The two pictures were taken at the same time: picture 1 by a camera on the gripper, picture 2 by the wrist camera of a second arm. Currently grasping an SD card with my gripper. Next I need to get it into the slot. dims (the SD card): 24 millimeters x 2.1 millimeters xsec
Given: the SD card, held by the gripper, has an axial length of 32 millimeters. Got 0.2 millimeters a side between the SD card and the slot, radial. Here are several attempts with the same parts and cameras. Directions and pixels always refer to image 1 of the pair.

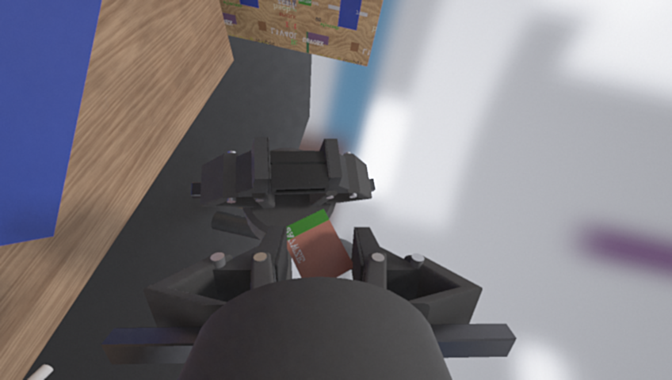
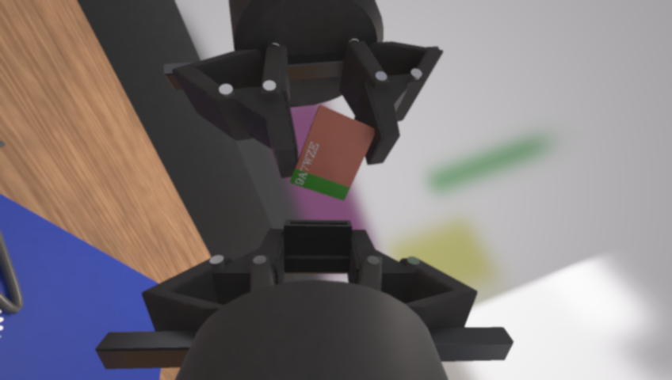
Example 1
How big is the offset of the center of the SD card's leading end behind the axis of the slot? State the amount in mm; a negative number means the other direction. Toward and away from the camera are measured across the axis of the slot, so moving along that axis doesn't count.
2

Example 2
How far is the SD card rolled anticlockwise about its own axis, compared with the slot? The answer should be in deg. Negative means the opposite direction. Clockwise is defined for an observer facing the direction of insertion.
9

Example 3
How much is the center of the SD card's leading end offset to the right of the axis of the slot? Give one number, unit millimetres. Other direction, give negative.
-1

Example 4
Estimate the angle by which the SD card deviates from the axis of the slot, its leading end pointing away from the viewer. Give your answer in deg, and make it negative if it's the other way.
-6

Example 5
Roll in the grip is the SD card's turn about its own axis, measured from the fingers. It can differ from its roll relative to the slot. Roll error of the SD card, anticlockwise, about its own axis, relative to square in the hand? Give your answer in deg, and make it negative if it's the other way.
-2

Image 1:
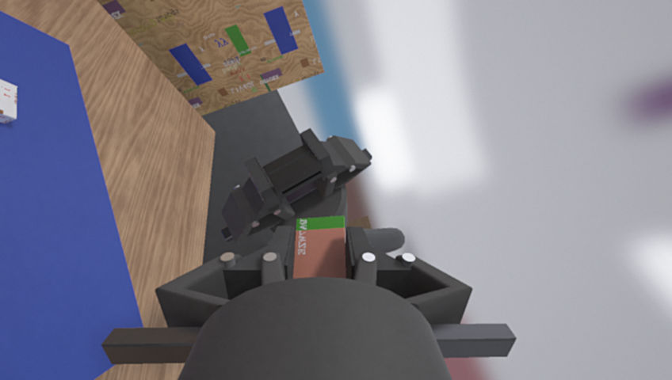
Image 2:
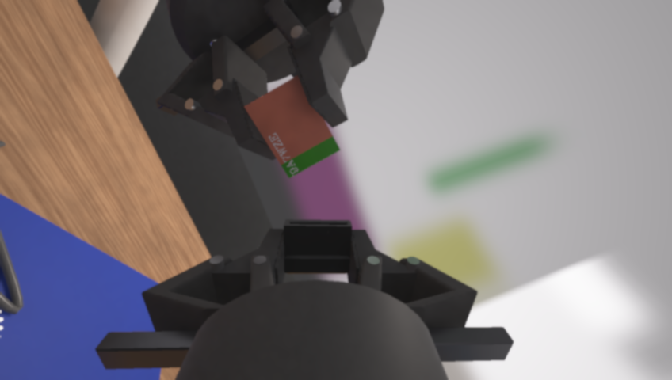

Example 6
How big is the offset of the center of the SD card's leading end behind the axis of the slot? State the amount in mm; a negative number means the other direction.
-1

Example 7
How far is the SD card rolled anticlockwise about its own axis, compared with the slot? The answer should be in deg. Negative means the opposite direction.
1

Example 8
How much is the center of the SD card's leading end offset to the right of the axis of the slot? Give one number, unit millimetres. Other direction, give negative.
-2

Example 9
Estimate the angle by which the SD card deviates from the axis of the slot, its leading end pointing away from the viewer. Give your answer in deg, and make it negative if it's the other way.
0

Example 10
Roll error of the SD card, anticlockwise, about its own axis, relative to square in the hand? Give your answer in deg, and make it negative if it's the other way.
11

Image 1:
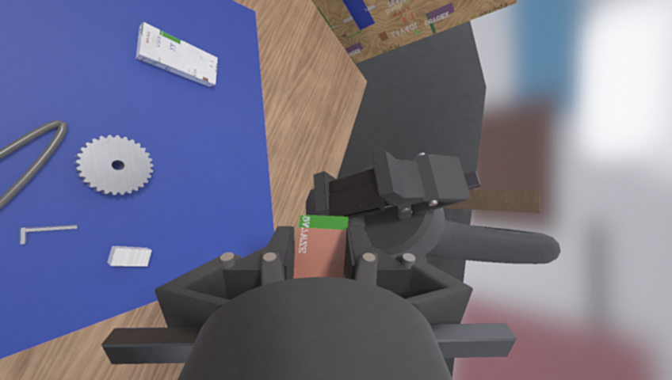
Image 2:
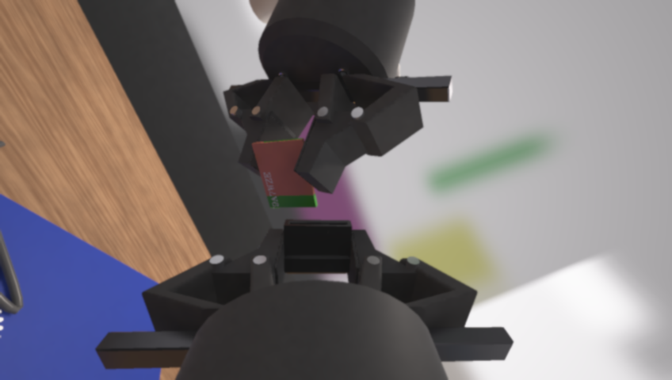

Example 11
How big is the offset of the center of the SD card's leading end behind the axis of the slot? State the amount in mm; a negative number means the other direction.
-5

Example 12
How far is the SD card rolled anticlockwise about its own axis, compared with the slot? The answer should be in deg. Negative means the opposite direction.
-19

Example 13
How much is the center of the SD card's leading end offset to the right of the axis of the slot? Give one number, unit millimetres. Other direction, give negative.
-16

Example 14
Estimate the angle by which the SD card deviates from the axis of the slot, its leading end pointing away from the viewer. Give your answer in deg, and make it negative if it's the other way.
-13

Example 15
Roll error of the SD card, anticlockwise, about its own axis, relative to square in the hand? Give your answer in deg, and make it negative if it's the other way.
14
